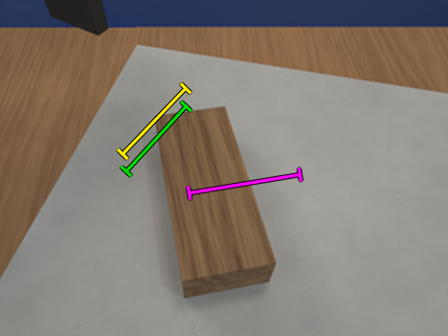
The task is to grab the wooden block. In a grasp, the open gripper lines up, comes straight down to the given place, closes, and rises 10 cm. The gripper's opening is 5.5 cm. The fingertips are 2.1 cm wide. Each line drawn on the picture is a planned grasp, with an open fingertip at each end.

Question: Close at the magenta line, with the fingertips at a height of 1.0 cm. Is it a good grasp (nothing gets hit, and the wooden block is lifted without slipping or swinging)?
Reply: No.
